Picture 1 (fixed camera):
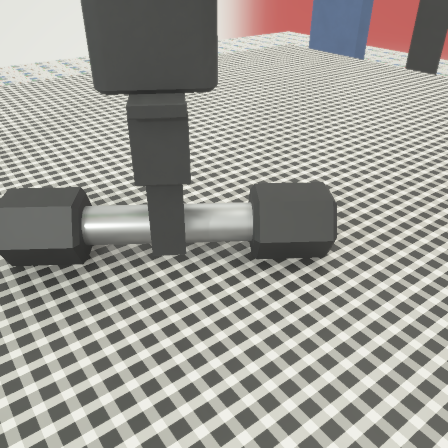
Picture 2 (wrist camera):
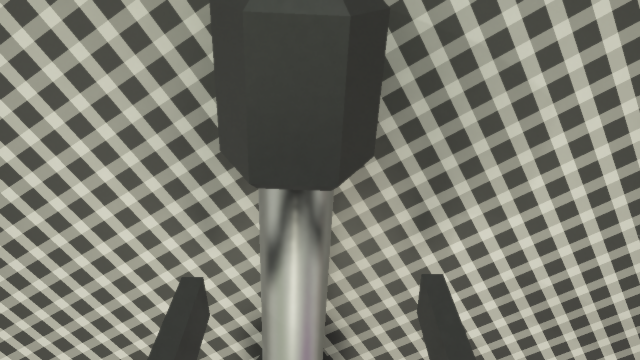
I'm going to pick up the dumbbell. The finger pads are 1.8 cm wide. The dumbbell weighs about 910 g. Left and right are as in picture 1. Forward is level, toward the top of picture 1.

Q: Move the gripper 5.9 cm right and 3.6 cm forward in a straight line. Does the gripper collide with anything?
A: Yes.
